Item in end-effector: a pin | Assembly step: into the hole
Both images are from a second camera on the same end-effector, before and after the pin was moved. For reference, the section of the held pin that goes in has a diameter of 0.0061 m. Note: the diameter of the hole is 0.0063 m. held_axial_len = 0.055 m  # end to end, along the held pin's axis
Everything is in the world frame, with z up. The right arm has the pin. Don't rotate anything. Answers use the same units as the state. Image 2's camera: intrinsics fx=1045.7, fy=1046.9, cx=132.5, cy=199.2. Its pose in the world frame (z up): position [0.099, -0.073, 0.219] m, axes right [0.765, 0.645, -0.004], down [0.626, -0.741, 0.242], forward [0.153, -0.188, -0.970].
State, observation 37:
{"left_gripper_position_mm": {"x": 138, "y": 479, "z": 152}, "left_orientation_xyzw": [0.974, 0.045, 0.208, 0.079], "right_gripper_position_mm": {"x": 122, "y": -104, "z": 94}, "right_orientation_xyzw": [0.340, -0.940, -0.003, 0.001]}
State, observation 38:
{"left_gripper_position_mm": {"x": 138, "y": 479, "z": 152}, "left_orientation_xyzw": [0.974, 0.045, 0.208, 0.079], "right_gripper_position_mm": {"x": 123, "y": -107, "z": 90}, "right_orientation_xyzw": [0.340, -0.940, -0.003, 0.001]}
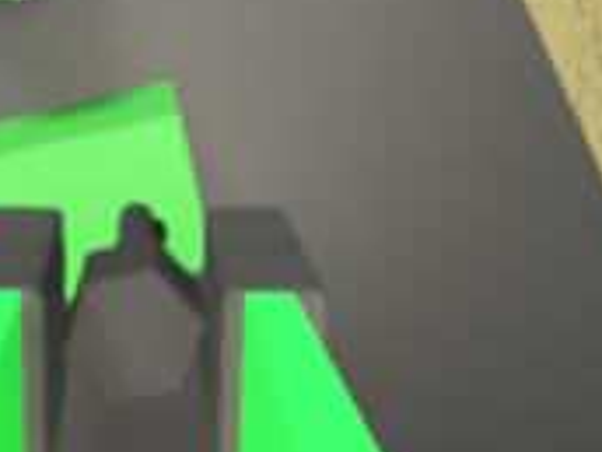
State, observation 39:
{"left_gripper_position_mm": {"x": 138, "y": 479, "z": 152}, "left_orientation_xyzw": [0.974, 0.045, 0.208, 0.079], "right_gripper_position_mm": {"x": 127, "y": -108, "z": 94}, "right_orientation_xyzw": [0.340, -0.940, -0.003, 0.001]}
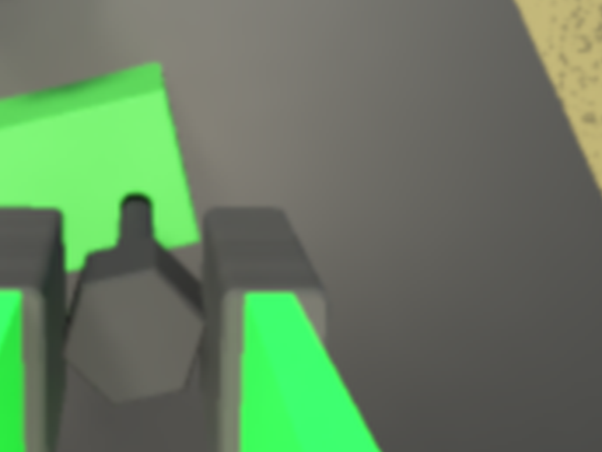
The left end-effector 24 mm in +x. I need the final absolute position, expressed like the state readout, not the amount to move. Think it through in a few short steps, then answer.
Now at {"x": 138, "y": 479, "z": 152}
Move by {"x": 24, "y": 0, "z": 0}
x: 138 + 24 = 162
y: 479 + 0 = 479
z: 152 + 0 = 152
Answer: {"x": 162, "y": 479, "z": 152}

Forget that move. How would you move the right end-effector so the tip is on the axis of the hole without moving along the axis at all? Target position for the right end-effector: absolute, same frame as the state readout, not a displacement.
{"x": 127, "y": -108, "z": 94}
